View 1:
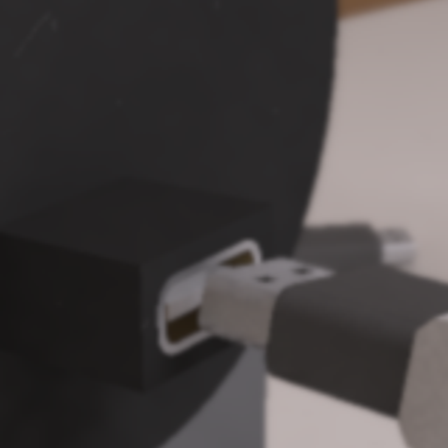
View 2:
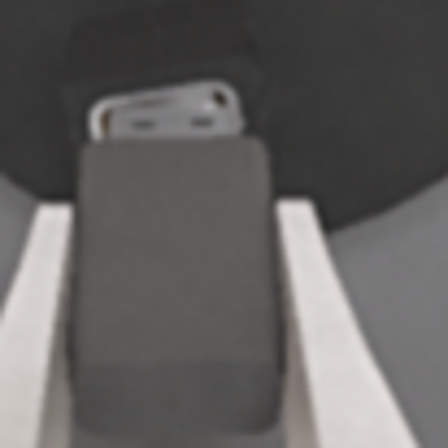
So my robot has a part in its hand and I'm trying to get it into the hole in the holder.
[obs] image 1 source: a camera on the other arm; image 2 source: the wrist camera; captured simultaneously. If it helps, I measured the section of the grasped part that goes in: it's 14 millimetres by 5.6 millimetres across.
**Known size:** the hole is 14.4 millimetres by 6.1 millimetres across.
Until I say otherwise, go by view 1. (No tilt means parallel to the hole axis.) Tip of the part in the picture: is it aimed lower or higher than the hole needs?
higher
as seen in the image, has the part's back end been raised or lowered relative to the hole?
it's been lowered.
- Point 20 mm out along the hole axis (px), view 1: (399, 342)
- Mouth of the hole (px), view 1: (210, 296)
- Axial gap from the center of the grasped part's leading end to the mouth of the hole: 2.9 mm
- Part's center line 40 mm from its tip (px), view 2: (176, 363)
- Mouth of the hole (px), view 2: (165, 122)
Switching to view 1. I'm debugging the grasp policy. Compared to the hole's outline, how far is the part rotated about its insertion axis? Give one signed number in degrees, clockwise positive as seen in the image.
10°
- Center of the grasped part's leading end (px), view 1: (242, 293)
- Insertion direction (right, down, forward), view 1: [-0.71, -0.25, 0.66]
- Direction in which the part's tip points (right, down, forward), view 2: [0.00, -0.49, 0.87]
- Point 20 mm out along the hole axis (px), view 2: (163, 213)
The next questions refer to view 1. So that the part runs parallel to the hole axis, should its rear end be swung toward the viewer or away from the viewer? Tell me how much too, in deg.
Toward, 1 deg
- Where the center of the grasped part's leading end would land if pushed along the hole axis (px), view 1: (217, 287)
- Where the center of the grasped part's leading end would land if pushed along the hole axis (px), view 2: (173, 115)
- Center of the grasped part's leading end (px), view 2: (173, 127)
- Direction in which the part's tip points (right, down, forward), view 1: [-0.71, -0.30, 0.63]
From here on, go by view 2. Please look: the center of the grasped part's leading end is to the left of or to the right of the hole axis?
Right
